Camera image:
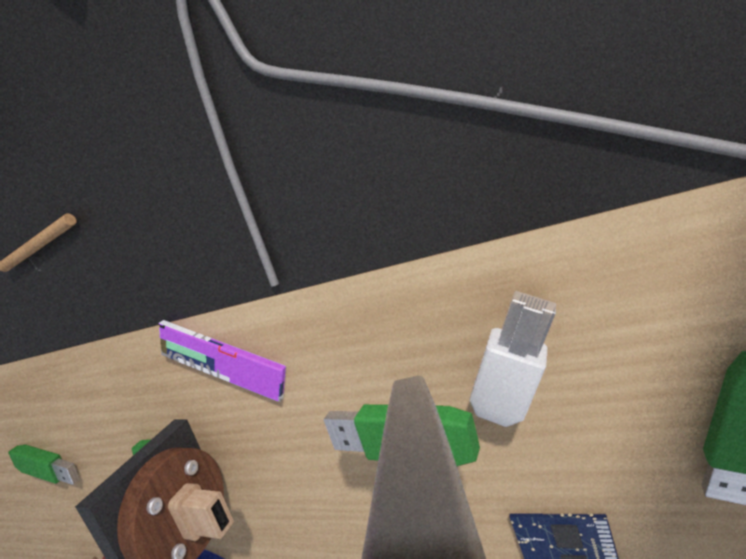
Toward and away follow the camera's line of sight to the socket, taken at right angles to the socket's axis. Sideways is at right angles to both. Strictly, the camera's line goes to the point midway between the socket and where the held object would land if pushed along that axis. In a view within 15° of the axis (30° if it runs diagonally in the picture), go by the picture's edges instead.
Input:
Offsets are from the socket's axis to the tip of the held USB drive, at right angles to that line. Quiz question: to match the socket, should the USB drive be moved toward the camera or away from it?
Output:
Away from it

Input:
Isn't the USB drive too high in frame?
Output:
Yes

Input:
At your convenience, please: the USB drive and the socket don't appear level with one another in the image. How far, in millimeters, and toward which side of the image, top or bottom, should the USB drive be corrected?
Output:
Toward the bottom, 30 mm

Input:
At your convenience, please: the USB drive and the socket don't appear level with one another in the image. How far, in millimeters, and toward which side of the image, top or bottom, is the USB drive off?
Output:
Toward the top, 30 mm

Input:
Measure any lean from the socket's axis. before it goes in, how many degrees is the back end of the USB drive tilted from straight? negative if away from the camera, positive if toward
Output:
+3°

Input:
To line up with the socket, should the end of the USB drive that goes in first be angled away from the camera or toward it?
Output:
toward

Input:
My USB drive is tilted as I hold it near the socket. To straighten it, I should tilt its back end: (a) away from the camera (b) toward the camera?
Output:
a
